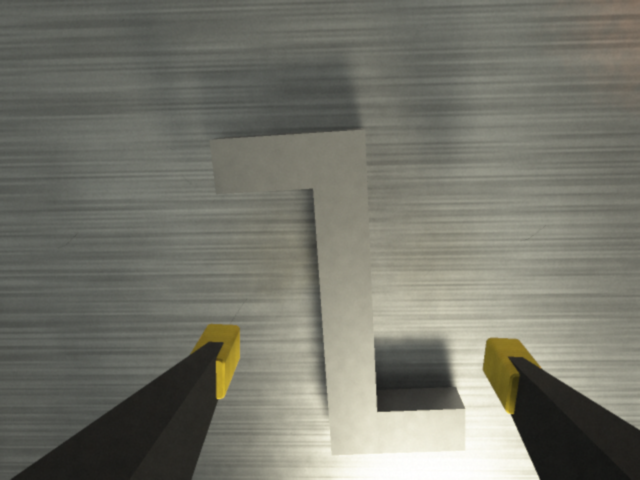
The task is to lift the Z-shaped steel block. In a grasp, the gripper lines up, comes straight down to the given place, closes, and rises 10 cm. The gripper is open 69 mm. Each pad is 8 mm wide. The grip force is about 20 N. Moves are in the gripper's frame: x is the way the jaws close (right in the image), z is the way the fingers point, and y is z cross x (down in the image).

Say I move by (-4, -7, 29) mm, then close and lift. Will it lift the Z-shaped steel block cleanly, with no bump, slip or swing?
Yes.

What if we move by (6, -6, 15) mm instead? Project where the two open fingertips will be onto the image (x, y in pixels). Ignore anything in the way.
(267, 303) and (489, 314)
